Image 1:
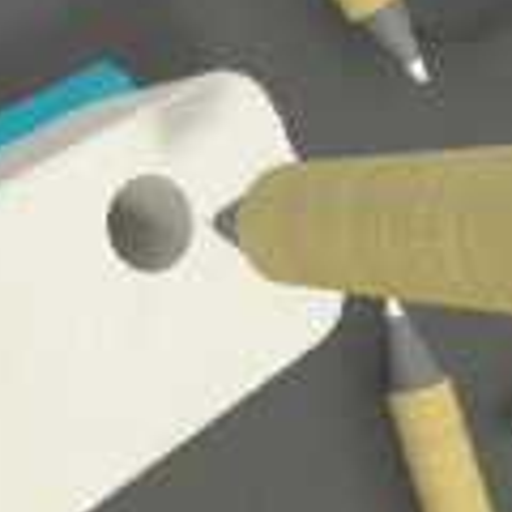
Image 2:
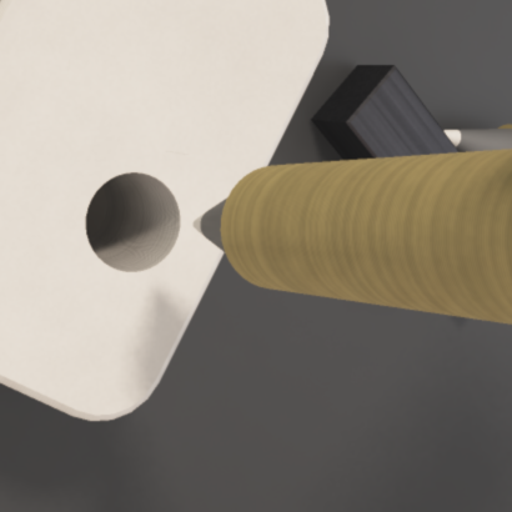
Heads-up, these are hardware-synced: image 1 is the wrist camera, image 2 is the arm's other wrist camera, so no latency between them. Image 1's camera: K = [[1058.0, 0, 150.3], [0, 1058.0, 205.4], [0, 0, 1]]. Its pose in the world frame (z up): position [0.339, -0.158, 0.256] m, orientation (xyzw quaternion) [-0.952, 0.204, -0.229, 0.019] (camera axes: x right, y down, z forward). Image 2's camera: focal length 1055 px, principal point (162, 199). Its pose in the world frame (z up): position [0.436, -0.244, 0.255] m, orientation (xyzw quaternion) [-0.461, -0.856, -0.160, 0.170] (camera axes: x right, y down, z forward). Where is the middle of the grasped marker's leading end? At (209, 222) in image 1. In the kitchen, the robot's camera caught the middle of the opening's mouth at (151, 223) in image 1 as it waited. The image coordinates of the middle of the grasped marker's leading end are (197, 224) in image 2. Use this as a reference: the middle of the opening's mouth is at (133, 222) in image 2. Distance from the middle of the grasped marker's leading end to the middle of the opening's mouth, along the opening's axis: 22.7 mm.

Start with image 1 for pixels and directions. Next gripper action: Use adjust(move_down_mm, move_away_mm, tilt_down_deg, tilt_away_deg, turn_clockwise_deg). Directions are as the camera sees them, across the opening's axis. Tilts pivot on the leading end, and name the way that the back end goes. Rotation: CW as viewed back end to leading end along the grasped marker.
adjust(0.0, 2.7, -1, 5, 0)
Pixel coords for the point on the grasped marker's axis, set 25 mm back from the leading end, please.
(300, 224)
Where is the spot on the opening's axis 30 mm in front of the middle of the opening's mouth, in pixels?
(253, 221)
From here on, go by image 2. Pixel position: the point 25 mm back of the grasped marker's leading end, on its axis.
(284, 227)
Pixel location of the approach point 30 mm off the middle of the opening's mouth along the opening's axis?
(202, 240)
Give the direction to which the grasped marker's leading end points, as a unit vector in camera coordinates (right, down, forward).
[-0.40, 0.00, 0.92]
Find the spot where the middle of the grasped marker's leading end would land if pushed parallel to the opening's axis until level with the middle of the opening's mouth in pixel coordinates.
(146, 212)
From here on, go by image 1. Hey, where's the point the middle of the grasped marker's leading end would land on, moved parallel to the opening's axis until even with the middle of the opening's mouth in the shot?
(136, 223)
